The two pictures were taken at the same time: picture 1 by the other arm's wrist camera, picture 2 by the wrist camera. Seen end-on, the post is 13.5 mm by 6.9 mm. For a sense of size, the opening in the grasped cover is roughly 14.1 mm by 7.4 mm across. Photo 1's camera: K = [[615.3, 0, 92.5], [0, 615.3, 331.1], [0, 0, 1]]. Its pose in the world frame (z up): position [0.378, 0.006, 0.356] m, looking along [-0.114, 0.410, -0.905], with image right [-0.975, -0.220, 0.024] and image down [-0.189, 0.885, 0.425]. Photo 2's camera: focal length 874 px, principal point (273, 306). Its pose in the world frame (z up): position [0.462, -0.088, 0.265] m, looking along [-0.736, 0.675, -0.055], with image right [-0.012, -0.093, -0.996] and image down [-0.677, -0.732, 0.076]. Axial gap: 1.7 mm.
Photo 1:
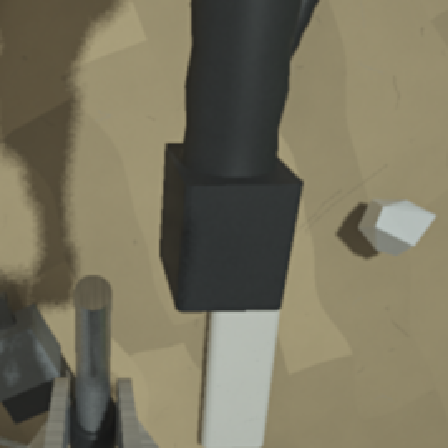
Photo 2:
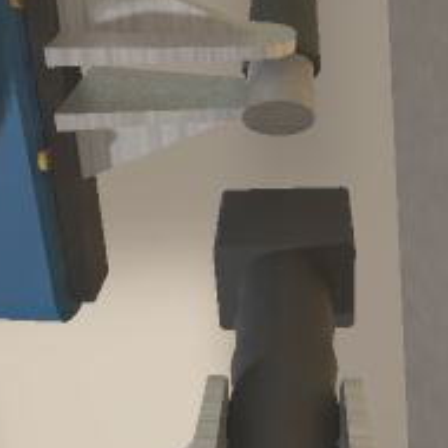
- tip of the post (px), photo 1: (92, 291)
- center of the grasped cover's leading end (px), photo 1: (214, 279)
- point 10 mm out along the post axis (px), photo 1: (92, 240)
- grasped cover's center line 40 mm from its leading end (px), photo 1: (241, 35)
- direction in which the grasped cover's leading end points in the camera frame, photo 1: [0.00, 0.85, 0.52]
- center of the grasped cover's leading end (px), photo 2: (286, 228)
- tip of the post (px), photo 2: (278, 118)
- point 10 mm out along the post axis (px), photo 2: (277, 140)
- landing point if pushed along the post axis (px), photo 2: (286, 224)
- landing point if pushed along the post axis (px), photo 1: (214, 287)
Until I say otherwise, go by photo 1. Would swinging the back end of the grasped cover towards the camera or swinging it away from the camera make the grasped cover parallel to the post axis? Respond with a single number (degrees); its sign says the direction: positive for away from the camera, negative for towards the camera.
-0.1
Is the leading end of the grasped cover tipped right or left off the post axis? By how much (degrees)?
right, 0.3°
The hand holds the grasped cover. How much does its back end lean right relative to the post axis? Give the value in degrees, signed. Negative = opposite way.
-0.3
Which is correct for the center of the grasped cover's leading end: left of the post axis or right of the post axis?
right
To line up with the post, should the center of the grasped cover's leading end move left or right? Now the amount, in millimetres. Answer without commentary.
left, 21.8 mm
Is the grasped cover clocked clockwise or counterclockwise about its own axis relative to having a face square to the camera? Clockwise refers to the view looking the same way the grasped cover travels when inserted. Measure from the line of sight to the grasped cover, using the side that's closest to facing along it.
counterclockwise
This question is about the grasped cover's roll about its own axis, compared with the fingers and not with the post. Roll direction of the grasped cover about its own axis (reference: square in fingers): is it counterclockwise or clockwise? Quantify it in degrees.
counterclockwise, 2.8°
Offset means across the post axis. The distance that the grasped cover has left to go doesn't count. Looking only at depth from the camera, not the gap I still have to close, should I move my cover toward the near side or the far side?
Toward the near side.
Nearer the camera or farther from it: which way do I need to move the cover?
Nearer the camera.
